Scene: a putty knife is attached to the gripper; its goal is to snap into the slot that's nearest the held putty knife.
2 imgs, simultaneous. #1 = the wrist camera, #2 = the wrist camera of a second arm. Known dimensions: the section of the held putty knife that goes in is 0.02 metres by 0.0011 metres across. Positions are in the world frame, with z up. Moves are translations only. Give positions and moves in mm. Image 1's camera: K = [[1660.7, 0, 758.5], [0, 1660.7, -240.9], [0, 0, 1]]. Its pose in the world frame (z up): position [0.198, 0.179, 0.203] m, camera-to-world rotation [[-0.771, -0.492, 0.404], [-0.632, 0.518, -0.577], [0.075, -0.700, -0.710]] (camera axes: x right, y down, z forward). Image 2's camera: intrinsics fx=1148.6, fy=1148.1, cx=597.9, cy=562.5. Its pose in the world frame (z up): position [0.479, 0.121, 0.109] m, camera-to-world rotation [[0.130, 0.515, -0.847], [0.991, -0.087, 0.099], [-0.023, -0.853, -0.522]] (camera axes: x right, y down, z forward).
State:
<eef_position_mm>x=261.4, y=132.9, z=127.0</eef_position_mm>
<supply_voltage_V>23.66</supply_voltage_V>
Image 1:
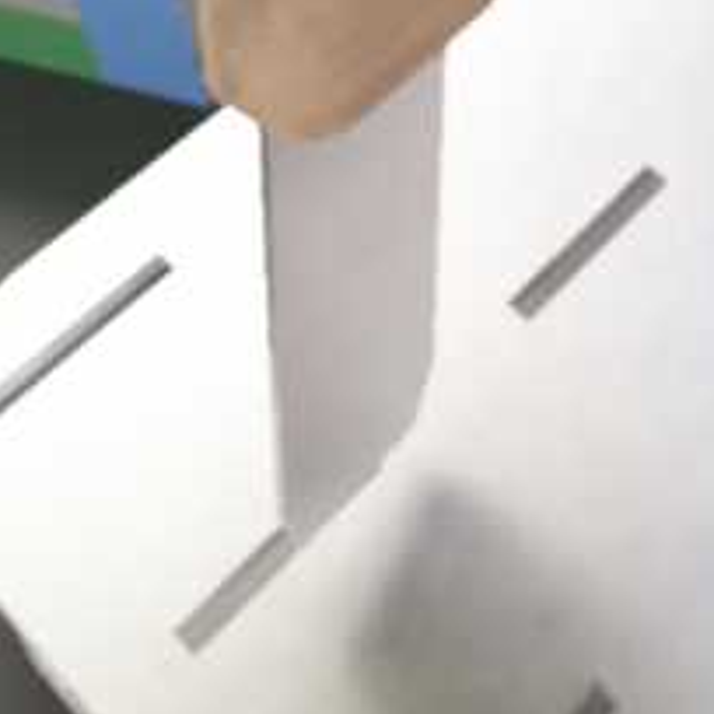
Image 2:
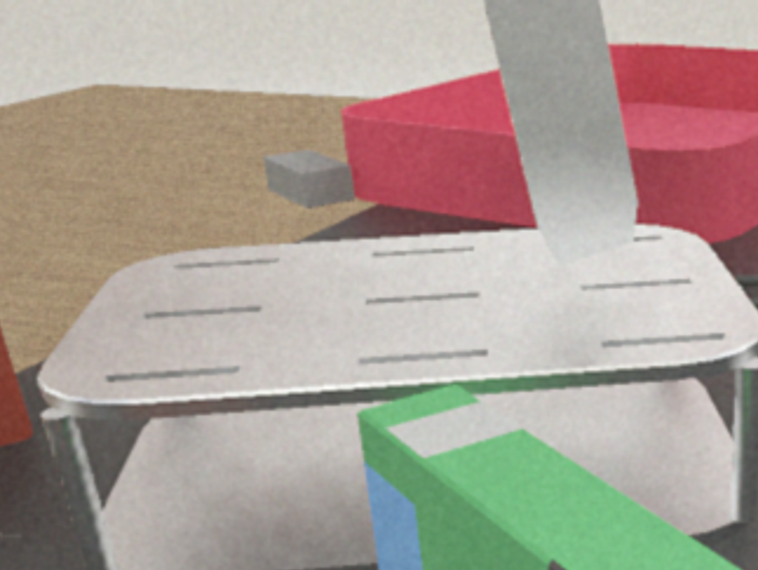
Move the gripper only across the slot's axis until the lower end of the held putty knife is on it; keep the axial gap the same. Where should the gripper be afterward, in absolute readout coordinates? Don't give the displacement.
x=264.5, y=140.3, z=127.0
